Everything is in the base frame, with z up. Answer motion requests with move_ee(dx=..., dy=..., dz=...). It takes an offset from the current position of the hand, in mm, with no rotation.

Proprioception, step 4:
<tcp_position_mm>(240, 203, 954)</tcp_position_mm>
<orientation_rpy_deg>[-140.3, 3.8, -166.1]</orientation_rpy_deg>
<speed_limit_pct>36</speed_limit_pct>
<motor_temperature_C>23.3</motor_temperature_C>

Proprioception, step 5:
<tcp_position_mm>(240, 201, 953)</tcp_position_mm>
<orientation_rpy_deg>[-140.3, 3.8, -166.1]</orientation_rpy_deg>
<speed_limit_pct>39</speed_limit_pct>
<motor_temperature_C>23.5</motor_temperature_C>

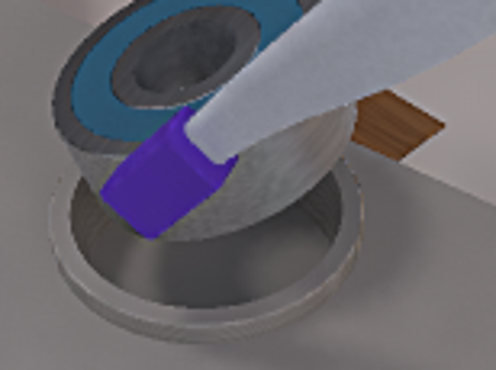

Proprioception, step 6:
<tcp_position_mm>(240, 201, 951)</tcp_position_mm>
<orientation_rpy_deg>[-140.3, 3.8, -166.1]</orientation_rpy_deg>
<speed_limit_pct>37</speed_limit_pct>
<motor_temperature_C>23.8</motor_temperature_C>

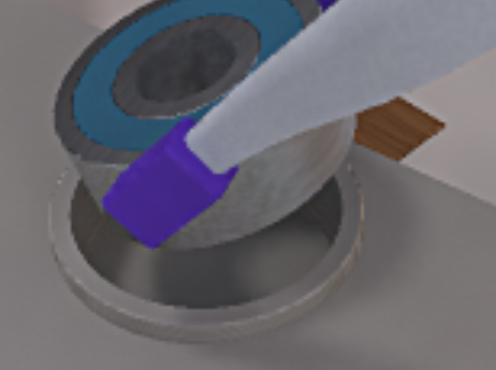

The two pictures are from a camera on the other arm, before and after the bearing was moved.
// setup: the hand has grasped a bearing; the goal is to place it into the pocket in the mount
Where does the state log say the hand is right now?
(240, 201, 951)
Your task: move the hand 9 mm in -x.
move_ee(dx=-9, dy=0, dz=0)
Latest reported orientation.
[-140.3, 3.8, -166.1]
